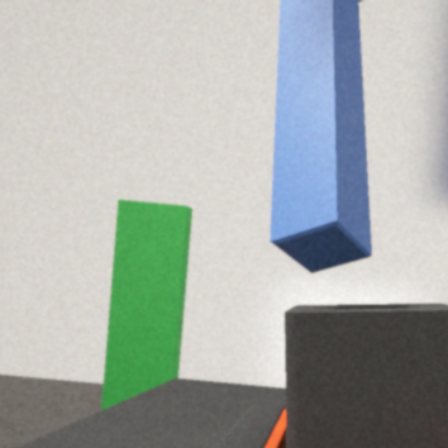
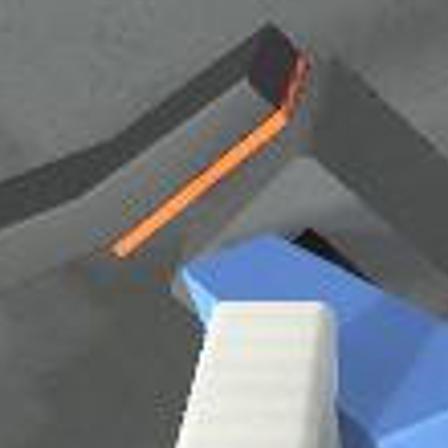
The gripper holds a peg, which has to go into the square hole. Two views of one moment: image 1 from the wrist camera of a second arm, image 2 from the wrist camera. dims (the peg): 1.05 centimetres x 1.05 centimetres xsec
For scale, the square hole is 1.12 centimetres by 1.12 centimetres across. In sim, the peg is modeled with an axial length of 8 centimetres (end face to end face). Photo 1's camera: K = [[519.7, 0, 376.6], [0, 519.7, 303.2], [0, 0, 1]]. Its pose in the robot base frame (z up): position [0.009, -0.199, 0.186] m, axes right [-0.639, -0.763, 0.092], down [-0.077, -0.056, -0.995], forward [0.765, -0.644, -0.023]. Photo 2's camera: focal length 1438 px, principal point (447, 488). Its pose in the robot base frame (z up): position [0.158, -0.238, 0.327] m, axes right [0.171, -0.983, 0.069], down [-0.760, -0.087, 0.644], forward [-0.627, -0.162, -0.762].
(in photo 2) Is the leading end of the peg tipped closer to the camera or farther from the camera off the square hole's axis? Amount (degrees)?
24 deg farther

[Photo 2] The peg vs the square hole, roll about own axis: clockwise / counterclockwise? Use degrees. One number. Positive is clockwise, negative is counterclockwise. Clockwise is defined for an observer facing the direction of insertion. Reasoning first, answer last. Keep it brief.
Across its leading end, its midline runs from (201, 310) to (283, 278)
Matched to the square hole, that would run from (215, 328) to (270, 260)
So it's rolled about 29° clockwise
Answer: 29

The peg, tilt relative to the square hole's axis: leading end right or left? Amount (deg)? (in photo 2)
13 deg left

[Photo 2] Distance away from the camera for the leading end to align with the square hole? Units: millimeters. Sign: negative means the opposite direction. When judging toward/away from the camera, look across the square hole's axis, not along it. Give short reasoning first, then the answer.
Photo 2: leading end at (242, 294), square hole at (312, 288)
Photo 1: leading end at (322, 251), square hole at (373, 306)
Let g be the gap along the axis, d the offset away from photo 2's camera, and s the offset to the right in photo 2
s ≈ -7.5 mm
In photo 2 it looks 2.0 mm out along the axis: 0.48 g + 0.87 d + 0.04 s = 2.0
In photo 1 it looks 7.9 mm out along the axis: 1.0 g - 0.04 d + 0.03 s = 7.9
Solving: g = 8.1 mm, d = -1.8 mm
Answer: 1.8
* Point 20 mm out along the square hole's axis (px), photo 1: (372, 169)
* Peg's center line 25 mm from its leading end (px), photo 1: (321, 117)
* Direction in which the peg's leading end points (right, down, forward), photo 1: [0.05, 0.91, -0.42]
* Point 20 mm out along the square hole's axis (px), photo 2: (296, 380)
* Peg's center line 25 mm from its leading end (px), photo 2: (291, 332)
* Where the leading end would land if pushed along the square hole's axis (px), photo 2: (251, 260)
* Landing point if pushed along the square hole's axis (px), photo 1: (323, 308)

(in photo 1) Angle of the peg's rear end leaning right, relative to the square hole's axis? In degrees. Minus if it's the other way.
-1
